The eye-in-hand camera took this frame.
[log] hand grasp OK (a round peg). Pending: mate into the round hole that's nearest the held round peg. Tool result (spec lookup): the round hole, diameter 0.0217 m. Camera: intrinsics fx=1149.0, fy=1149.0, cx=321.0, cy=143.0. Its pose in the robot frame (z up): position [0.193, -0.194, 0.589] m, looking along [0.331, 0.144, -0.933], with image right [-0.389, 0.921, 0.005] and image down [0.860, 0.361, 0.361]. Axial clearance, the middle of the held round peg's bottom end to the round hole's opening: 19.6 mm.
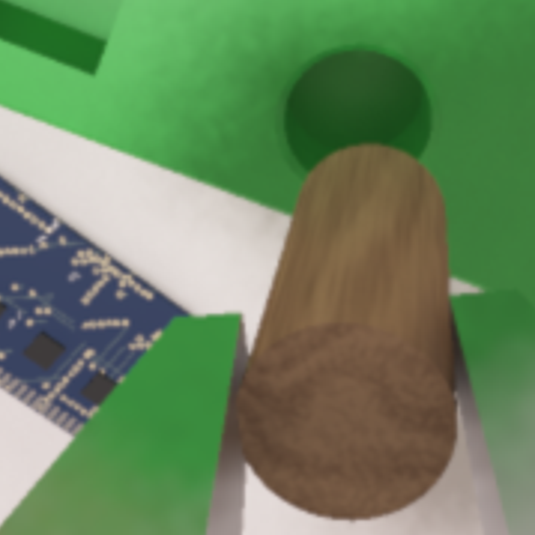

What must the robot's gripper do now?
Swing the round peg's tail end 5° to the right and 5° further from the camera, pivoting on its tip. Shift the round peg 5.7 mm nearer to the camera. Then guide it straight in.
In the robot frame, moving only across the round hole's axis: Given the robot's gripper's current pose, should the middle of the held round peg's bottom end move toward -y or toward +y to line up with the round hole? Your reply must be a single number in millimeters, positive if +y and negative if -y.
-3.1
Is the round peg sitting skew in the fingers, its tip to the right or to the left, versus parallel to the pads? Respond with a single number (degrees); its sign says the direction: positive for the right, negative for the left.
5
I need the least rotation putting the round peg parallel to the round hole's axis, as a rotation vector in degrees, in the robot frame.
[-6, 2, 0]
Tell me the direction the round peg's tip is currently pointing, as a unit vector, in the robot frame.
[0.04, 0.11, -0.99]
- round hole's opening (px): (358, 124)
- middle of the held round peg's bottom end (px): (370, 216)
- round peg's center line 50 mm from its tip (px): (346, 412)
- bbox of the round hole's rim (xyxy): [283, 52, 433, 192]
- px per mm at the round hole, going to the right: 6.9
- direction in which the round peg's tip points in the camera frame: [0.08, -0.29, 0.95]
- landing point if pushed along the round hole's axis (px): (364, 160)
